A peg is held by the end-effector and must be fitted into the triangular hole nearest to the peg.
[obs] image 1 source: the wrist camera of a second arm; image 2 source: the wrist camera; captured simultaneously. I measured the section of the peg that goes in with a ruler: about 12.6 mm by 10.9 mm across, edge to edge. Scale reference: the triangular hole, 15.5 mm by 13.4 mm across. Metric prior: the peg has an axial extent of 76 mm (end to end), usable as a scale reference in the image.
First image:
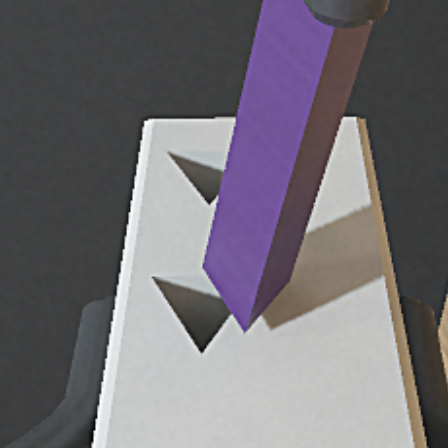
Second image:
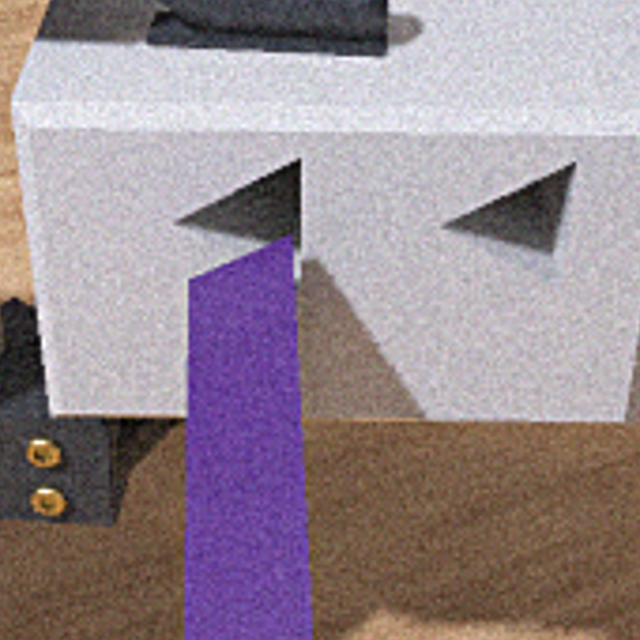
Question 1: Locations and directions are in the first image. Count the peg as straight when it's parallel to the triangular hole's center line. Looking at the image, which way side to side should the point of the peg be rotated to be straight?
Right
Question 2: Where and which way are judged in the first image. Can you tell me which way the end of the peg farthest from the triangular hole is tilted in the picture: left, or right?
Right
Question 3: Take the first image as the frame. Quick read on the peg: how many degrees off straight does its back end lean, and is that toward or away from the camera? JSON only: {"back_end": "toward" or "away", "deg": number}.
{"back_end": "away", "deg": 3}
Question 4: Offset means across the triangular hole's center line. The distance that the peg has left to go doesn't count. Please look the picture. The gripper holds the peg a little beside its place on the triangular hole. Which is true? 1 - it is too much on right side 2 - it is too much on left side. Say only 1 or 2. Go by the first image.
1
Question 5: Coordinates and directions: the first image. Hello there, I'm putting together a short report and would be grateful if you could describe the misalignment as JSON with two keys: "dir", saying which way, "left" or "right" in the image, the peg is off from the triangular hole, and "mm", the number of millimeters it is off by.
{"dir": "right", "mm": 5.7}
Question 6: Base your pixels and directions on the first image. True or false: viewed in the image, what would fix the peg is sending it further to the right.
False
